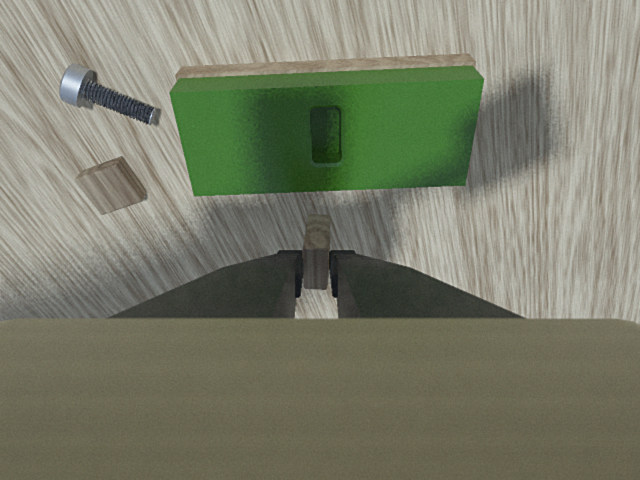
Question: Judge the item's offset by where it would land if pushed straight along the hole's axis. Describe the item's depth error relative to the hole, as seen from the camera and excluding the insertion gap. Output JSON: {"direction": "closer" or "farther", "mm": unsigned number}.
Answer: {"direction": "farther", "mm": 36.3}

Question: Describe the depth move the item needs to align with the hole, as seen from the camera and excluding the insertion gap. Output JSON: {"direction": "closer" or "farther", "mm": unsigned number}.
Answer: {"direction": "closer", "mm": 36.3}

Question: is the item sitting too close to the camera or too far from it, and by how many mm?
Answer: too far from the camera, 36.3 mm

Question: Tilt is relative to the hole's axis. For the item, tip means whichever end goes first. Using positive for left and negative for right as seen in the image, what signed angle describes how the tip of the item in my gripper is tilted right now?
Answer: -4°

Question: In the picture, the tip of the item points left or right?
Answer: right

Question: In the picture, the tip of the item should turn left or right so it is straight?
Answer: left

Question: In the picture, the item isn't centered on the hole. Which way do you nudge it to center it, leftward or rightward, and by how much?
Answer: Rightward, 4.1 mm

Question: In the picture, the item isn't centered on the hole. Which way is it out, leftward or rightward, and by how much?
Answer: Leftward, 4.1 mm

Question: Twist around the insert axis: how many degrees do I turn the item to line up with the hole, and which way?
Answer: 2°, counterclockwise

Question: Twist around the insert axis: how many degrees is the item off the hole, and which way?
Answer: 2°, clockwise
